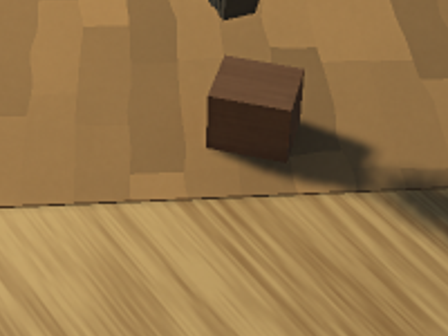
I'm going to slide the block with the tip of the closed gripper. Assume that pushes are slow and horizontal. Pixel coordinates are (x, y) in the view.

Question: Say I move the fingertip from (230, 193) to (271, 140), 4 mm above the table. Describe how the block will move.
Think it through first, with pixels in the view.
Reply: In the view, it goes mostly up.
The center of mass is at (255, 108). Projected to the push's height, it's at (254, 124).
The push's line passes right of the center of mass.
Pushing up, right of the center of mass, turns it counterclockwise.
Answer: It slides, and turns counterclockwise by about 40° (seen from above).
